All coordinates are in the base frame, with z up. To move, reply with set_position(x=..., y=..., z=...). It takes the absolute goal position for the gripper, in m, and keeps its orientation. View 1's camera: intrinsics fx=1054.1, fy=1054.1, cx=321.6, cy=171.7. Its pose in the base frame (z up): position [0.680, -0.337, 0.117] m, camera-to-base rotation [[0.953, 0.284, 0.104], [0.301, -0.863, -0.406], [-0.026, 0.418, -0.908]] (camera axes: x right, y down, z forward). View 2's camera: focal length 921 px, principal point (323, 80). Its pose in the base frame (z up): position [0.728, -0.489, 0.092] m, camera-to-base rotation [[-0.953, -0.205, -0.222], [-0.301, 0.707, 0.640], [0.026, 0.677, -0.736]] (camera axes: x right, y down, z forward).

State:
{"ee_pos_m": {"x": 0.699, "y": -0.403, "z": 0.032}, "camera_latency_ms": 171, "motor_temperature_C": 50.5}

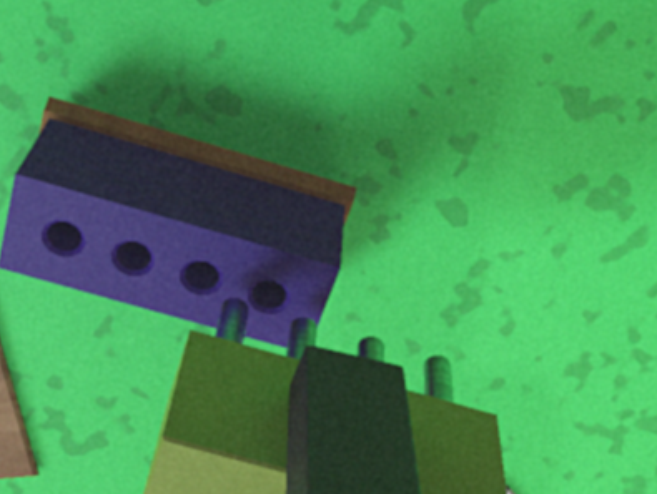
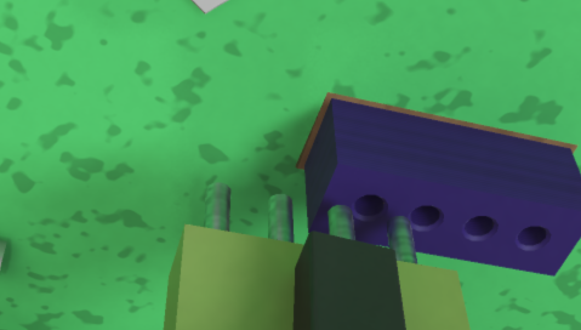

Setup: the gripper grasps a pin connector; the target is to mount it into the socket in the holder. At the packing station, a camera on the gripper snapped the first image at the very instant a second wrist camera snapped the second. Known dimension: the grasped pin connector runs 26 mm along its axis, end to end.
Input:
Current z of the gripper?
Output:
0.032 m
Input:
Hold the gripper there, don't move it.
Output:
set_position(x=0.699, y=-0.403, z=0.032)
